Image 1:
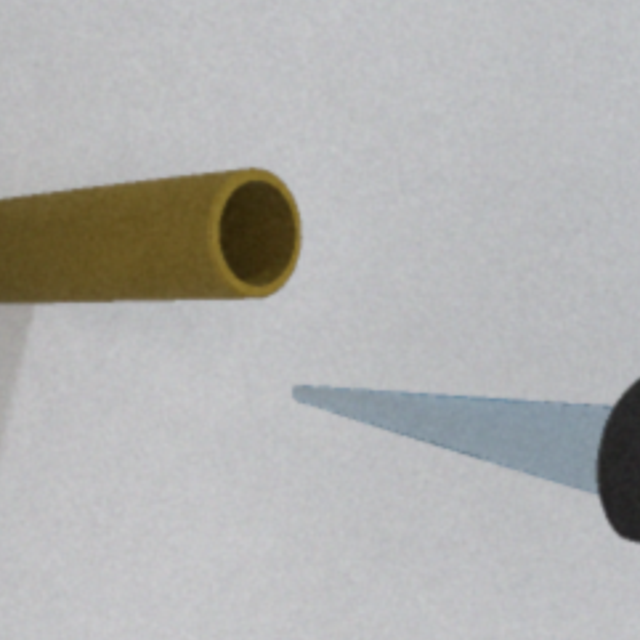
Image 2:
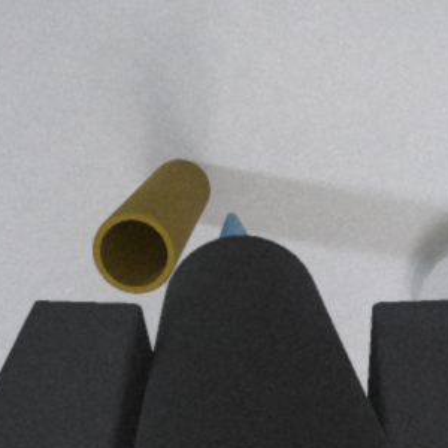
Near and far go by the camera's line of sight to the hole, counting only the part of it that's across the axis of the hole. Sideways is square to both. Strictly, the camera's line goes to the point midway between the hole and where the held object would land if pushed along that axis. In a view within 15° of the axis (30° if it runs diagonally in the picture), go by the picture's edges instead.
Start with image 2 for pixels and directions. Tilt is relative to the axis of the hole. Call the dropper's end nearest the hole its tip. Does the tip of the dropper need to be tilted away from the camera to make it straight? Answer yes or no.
no

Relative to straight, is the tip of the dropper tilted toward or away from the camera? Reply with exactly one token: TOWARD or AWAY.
AWAY

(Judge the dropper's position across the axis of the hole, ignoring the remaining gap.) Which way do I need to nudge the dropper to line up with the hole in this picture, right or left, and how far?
Left, 11.6 mm

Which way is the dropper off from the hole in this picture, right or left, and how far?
Right, 11.6 mm

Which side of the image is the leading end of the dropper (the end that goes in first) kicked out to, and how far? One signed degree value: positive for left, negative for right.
4°

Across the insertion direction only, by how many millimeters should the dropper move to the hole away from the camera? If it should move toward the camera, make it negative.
+14.5 mm
